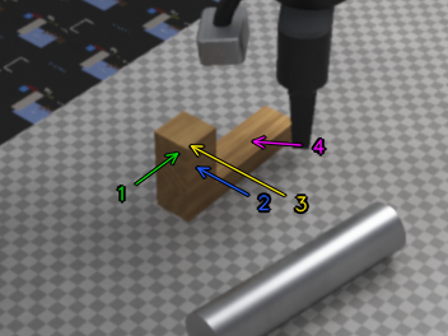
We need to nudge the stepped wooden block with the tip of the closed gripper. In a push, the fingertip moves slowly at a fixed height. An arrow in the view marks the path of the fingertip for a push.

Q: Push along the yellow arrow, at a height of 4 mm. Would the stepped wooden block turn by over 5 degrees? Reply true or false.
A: true
